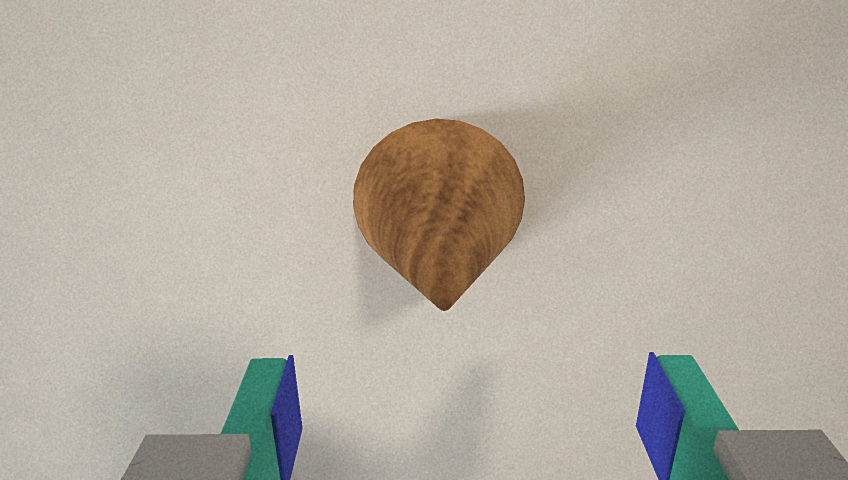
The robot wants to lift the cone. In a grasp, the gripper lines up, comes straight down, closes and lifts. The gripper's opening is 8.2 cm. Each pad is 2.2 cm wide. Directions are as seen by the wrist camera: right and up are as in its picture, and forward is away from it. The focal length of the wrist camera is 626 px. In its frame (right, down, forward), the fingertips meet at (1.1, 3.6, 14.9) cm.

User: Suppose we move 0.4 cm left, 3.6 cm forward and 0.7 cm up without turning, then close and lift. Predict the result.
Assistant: The fingers miss it, and close on air.

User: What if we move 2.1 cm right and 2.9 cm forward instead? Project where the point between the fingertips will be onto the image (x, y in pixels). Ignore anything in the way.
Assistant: (537, 366)

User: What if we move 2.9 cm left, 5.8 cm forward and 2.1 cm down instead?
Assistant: (370, 410)

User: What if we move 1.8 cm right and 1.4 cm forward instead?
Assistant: (536, 378)

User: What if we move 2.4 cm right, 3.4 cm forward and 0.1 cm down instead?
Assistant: (543, 365)
